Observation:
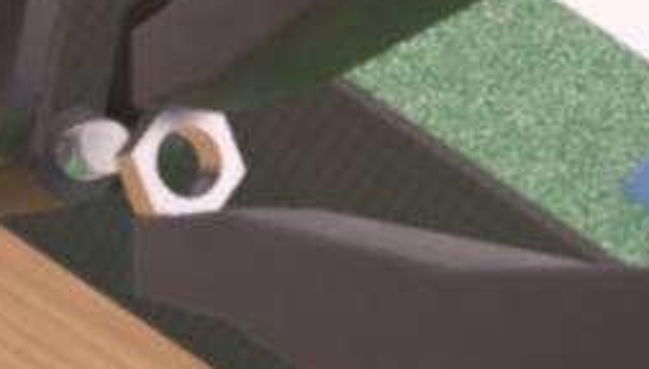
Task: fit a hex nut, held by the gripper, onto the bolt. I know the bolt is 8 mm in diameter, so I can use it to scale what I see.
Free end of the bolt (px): (106, 146)
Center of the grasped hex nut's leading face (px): (167, 166)
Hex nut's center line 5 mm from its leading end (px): (183, 163)
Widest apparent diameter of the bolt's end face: 55 px
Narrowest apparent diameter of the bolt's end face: 51 px
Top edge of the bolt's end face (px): (100, 120)
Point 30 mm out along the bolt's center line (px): (185, 126)
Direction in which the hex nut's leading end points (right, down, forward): [-0.41, 0.00, 0.91]
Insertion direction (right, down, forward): [-0.39, 0.00, 0.92]
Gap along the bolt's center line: 24.5 mm
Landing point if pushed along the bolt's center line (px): (105, 178)
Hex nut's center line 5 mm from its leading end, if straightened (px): (182, 163)
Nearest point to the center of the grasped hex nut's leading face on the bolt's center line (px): (168, 130)
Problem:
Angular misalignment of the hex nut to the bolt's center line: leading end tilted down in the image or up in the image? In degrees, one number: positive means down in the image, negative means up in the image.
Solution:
0
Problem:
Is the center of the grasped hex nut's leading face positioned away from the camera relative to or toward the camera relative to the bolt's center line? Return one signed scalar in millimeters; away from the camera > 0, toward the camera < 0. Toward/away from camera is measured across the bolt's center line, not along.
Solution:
-1.2
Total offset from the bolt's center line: 4.5 mm
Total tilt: 1 degree
